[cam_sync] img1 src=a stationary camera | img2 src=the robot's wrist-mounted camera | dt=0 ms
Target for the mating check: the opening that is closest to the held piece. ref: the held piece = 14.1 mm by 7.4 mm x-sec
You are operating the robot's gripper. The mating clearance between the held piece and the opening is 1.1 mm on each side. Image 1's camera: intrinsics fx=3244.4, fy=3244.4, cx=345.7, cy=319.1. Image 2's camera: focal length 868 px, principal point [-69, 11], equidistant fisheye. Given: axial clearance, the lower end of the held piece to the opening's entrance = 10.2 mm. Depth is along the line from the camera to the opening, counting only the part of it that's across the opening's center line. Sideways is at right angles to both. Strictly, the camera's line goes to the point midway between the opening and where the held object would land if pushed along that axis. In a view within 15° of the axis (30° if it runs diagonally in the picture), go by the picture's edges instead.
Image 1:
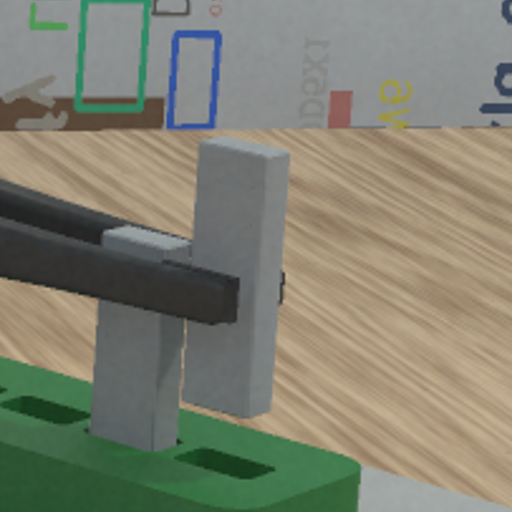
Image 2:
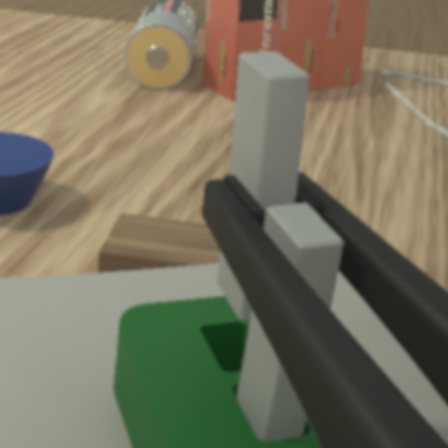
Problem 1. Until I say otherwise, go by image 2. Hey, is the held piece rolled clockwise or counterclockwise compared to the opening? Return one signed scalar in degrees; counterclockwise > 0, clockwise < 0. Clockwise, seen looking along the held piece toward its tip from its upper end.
0
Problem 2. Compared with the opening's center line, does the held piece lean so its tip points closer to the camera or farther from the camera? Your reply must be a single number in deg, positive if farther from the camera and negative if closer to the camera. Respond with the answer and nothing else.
1
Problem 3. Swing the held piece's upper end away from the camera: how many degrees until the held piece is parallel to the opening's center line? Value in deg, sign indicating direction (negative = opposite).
1
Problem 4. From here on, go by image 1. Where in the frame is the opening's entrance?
[224, 463]
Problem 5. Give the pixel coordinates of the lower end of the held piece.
[225, 407]
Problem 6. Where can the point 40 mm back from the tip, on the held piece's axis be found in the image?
[242, 175]
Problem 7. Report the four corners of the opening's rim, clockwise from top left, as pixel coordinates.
[169, 457], [203, 446], [280, 469], [246, 481]
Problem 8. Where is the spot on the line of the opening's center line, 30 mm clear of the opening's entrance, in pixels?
[237, 293]
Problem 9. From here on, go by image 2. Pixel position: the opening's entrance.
[234, 345]
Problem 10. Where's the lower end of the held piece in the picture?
[246, 299]
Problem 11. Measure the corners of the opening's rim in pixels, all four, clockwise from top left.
[197, 325], [243, 320], [272, 367], [223, 373]
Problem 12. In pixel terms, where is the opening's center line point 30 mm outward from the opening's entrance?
[254, 202]
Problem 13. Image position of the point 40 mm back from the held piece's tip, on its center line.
[270, 92]
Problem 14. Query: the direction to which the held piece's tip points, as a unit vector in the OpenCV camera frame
[0.03, 0.97, 0.23]
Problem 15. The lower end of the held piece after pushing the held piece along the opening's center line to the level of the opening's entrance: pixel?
[238, 345]
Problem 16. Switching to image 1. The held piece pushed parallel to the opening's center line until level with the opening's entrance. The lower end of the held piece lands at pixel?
[221, 464]
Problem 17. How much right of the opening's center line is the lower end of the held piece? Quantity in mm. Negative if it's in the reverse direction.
-1
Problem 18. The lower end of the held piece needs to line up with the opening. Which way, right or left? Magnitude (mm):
right, 1 mm
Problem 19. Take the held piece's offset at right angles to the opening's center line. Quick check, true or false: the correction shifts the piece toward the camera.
False
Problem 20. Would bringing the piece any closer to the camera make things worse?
Yes
